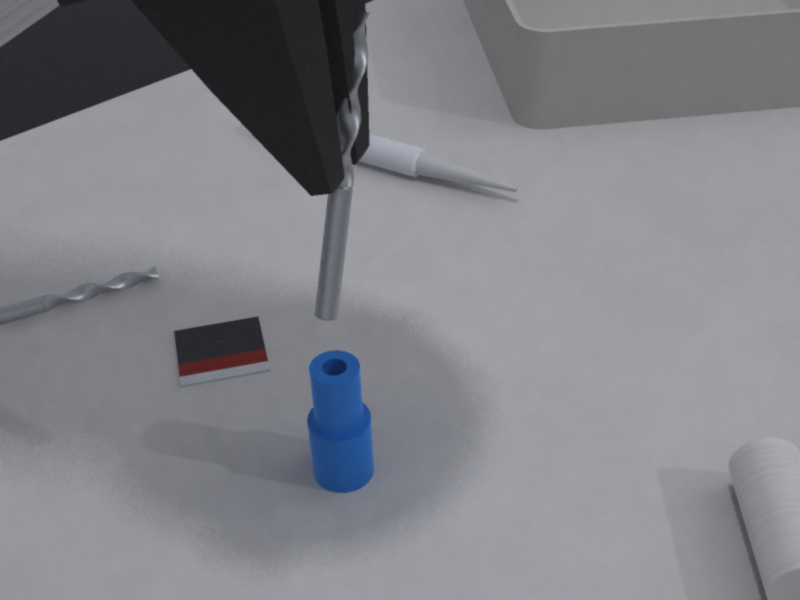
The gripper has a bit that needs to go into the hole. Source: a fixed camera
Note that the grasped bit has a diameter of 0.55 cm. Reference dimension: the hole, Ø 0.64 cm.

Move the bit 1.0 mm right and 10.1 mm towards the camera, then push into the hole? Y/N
No. That move goes the wrong way. Swing the bit's rear end 11.4 degrees left and 23.9 degrees towards the camera, pivoting on its lower end. Move the bit 1.0 mm right and 10.1 mm away from the camera. Then push it straight in.
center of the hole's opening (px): (334, 367)
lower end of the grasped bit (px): (325, 317)
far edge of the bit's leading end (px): (324, 315)
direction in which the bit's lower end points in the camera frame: [-0.13, 0.96, 0.24]
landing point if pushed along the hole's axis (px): (333, 394)
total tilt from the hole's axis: 26.3 degrees
